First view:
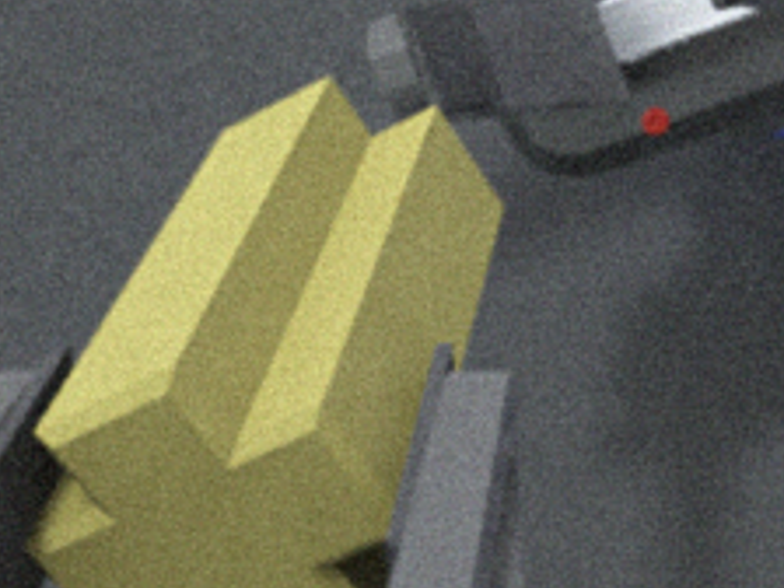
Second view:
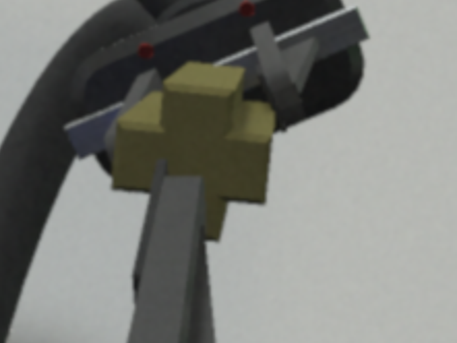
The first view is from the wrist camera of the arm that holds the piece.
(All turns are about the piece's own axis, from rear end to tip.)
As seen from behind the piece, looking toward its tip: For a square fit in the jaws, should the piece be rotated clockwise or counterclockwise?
Clockwise
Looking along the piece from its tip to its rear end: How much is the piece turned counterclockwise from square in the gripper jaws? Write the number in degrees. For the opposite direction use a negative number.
-29
